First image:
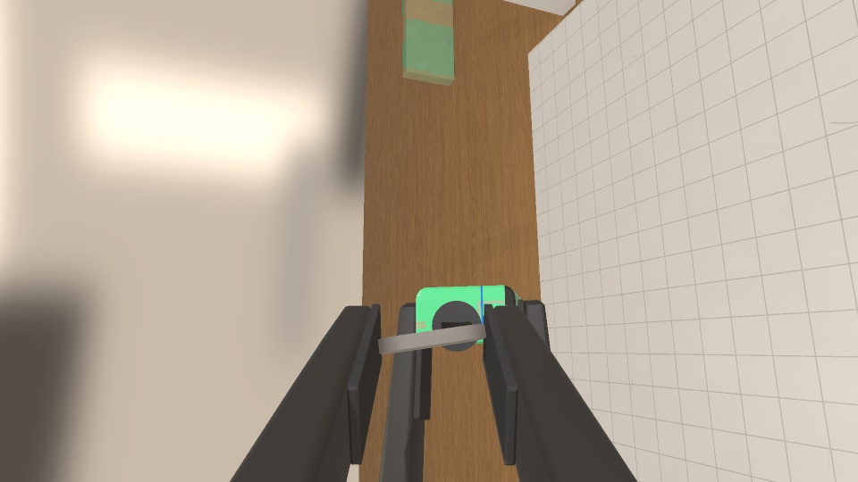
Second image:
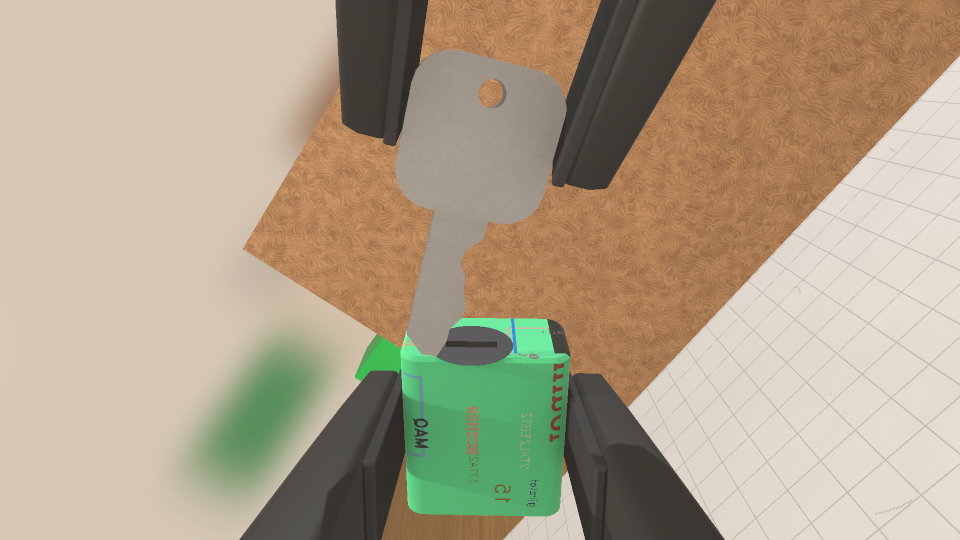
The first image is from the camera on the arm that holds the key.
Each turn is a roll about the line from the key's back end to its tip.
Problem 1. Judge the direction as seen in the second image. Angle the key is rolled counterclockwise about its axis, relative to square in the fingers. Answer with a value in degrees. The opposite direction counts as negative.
+8
